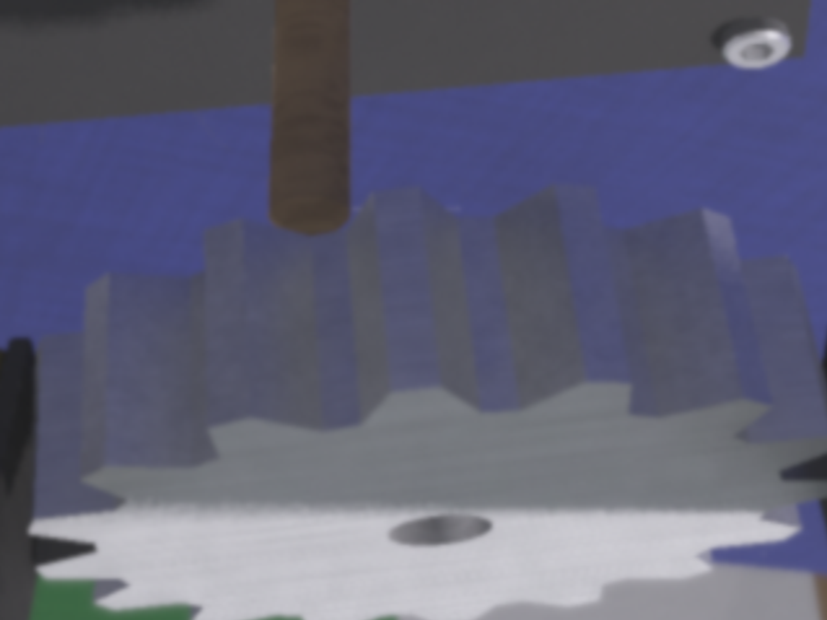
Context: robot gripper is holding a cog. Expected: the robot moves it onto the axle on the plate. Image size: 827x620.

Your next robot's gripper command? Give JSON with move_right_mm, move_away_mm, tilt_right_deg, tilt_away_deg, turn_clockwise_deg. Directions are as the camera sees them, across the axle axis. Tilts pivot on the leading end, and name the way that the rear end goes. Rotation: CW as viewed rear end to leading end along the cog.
{"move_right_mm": -8.3, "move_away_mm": 8.3, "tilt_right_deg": -4, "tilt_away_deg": 0, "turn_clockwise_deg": 0}

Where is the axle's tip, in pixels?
x=308, y=228

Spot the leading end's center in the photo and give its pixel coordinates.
x=422, y=360

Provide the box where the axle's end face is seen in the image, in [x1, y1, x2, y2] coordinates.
[281, 215, 336, 240]

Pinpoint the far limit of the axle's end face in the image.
x=309, y=240

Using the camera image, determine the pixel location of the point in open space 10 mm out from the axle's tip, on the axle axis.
x=306, y=350

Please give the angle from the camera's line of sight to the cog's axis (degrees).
69°

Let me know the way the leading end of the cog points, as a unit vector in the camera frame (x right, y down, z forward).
[-0.08, -0.81, 0.58]

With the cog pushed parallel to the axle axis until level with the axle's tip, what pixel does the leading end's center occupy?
x=417, y=178

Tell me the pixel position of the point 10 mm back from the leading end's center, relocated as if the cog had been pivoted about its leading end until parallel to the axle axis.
x=426, y=507
